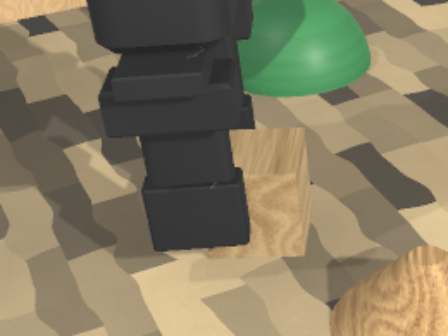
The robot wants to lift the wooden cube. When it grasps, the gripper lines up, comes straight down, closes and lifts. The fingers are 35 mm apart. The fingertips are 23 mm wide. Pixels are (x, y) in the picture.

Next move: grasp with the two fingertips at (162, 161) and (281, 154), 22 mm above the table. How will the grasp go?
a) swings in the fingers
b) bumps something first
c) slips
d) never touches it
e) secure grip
b
